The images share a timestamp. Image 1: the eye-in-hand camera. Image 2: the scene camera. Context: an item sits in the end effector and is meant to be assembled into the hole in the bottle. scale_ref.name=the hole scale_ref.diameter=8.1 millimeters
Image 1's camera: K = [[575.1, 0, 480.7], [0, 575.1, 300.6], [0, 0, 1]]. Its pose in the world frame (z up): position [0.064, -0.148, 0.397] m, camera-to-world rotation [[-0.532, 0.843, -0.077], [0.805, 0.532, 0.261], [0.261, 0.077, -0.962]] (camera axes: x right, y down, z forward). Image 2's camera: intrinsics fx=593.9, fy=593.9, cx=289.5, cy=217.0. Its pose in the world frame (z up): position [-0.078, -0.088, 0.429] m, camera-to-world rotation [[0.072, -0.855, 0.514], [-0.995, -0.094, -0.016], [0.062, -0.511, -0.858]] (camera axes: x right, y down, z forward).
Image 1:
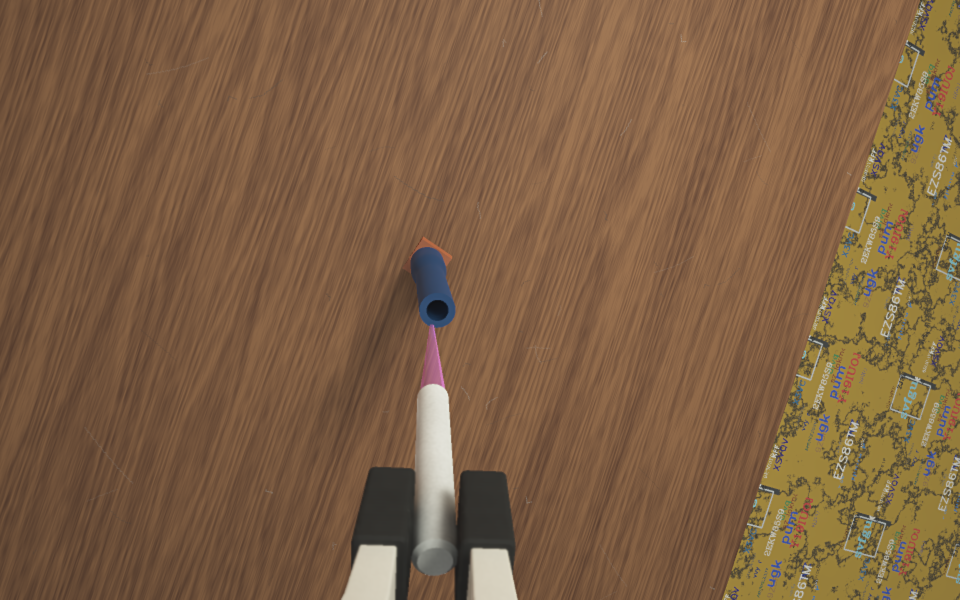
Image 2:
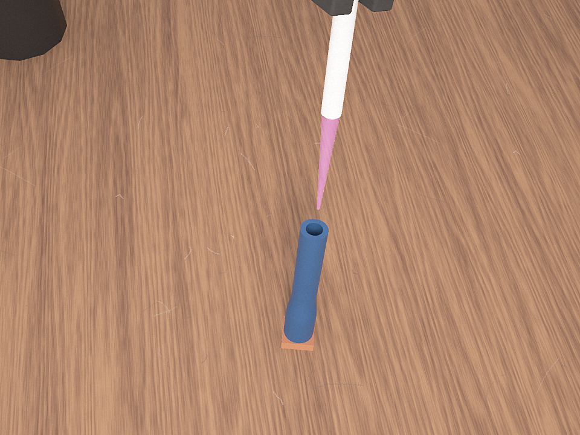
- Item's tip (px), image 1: (431, 326)
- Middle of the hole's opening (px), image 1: (437, 310)
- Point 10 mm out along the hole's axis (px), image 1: (439, 318)
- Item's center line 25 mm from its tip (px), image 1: (432, 357)
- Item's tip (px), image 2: (318, 208)
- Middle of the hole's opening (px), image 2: (314, 229)
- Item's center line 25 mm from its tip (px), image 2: (324, 163)
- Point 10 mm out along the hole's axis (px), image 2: (316, 214)
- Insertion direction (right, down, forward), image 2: [-0.08, 0.69, 0.72]
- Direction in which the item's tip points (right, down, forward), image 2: [-0.07, 0.76, 0.65]
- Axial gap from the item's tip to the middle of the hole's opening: 9.8 mm
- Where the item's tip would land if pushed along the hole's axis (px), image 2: (315, 223)
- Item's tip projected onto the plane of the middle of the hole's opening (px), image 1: (430, 317)
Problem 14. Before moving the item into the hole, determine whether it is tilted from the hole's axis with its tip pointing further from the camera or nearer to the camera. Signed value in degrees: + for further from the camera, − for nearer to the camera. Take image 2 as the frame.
-5
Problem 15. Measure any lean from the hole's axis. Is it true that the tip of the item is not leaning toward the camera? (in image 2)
No
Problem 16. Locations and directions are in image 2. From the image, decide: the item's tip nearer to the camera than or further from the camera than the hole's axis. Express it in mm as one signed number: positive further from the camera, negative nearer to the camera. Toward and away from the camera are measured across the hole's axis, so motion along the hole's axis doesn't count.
+3.8
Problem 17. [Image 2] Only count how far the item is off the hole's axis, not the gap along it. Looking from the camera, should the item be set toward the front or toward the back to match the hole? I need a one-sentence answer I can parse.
It should be set toward the front.
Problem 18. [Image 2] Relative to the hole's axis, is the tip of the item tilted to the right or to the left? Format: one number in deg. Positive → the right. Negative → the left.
+1
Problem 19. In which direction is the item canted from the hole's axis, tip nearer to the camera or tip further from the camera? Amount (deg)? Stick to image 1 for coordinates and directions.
4° nearer
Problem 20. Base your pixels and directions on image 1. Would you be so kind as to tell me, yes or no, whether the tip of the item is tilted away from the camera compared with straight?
No
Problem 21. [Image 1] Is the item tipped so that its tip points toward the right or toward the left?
Its tip points toward the right.
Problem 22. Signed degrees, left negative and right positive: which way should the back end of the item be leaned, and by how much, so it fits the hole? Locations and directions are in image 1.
+4°
